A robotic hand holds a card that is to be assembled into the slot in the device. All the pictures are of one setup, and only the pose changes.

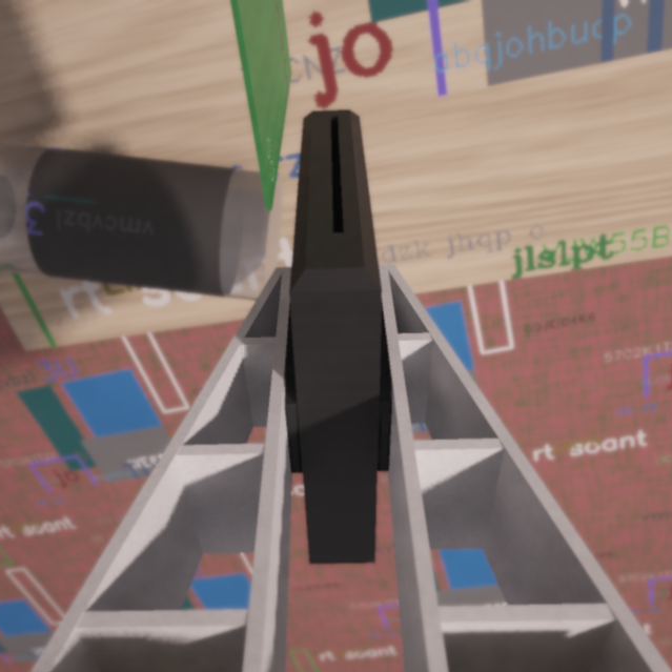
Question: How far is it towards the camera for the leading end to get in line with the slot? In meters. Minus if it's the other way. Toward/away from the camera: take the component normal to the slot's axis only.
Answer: 0.0026
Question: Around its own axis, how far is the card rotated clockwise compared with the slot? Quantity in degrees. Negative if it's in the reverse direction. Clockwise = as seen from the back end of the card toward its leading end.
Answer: 2
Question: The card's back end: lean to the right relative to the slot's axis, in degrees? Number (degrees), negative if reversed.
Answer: -4
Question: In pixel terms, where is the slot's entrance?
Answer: [336, 164]

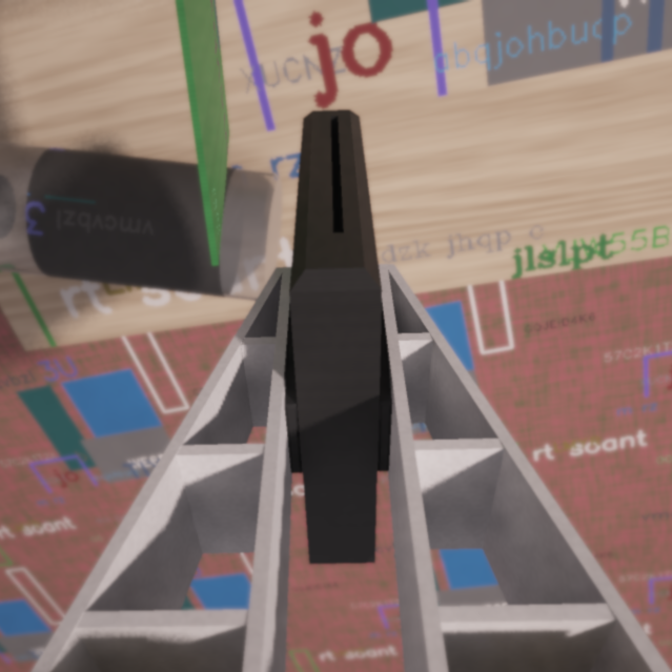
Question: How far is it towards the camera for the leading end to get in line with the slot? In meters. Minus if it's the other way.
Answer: -0.0094
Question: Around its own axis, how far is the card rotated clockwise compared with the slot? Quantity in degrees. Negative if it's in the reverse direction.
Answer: -5
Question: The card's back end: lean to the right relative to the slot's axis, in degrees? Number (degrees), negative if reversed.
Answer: 1
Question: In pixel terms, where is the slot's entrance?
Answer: [336, 164]

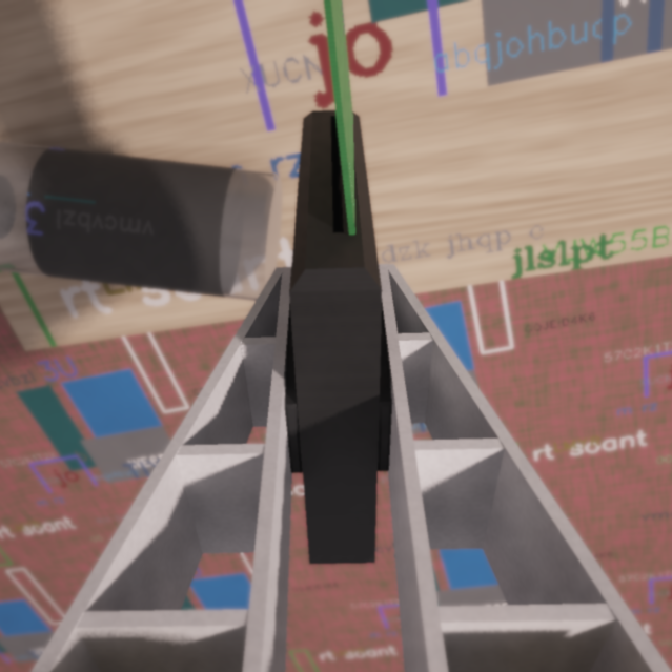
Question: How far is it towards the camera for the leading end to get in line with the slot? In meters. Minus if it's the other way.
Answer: -0.0017
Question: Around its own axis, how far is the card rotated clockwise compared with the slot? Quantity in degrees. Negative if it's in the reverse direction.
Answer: 2
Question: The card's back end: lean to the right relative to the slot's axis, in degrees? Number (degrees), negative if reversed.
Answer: -5
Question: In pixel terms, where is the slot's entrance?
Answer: [336, 164]

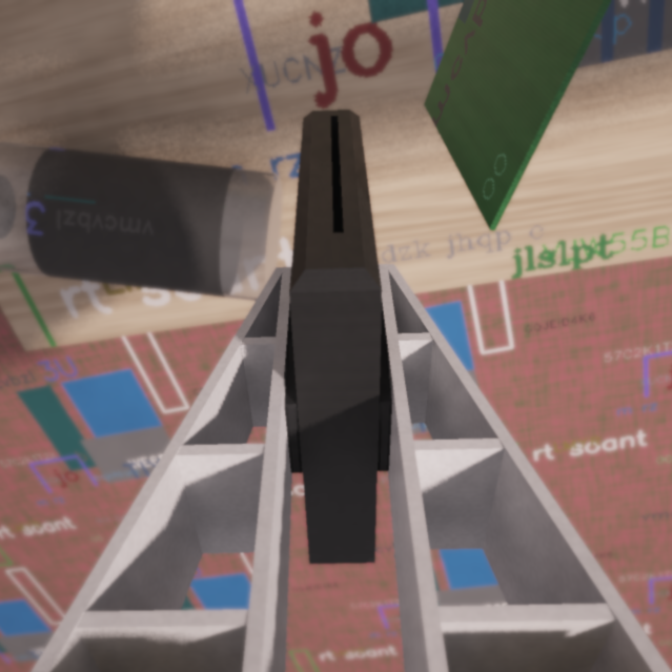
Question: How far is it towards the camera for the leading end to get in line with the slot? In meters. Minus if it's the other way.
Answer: -0.0064
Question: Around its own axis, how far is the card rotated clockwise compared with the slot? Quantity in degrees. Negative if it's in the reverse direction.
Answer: -3
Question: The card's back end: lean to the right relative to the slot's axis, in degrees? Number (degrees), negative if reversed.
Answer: 19
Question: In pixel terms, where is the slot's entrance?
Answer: [336, 164]

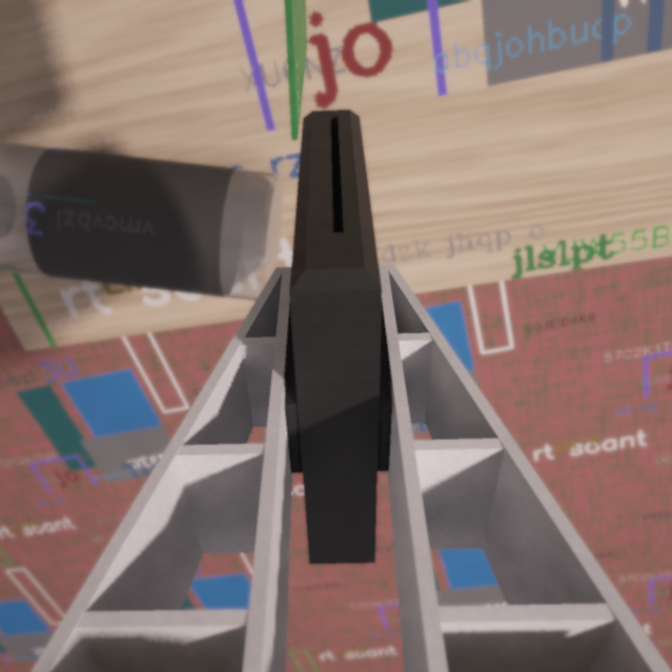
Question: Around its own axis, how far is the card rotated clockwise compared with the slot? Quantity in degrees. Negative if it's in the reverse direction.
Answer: 0
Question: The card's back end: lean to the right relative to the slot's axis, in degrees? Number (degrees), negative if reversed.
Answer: 1
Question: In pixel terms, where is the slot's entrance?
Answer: [336, 164]

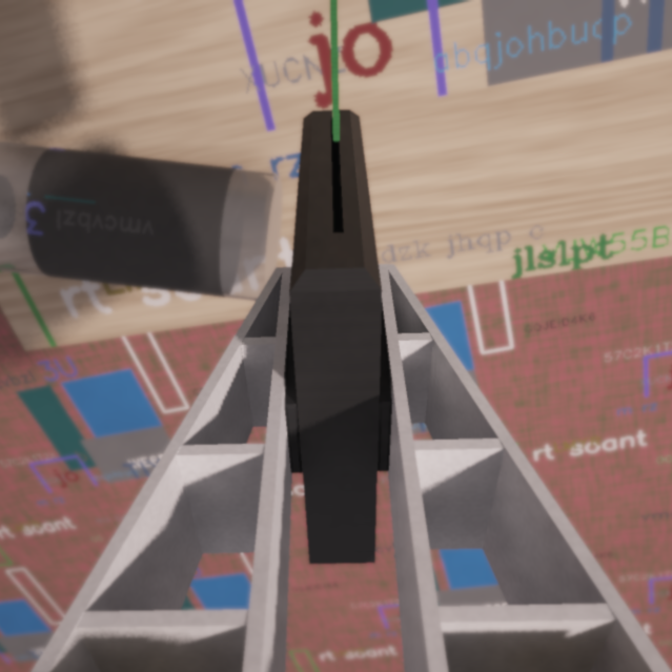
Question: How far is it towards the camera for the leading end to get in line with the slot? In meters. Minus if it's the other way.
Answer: 0.0000
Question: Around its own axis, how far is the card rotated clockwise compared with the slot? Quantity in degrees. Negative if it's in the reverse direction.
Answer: 0
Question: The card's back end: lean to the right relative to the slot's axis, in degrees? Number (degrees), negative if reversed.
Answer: 0
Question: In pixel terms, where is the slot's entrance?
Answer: [336, 164]

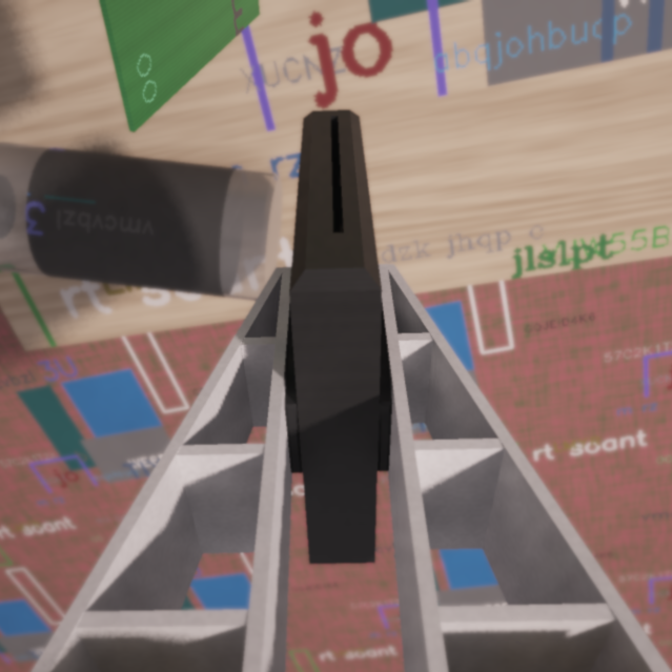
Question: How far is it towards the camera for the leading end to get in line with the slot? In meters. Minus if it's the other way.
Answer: 0.0035
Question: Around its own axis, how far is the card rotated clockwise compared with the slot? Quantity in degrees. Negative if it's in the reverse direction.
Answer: 15
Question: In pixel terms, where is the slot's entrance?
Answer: [336, 164]

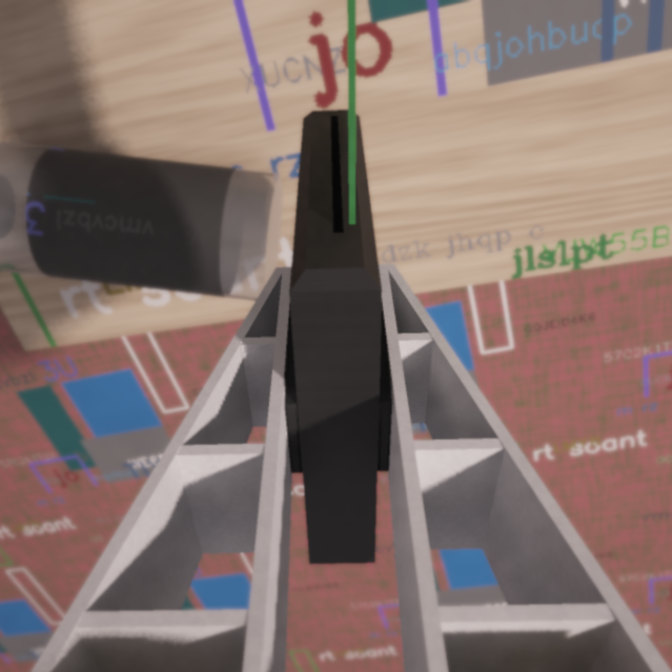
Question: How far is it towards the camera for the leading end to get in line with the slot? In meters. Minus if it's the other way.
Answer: -0.0003
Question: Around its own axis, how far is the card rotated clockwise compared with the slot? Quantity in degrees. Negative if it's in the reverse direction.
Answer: 2
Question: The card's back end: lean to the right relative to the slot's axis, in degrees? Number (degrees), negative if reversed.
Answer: 0
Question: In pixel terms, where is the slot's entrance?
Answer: [336, 164]
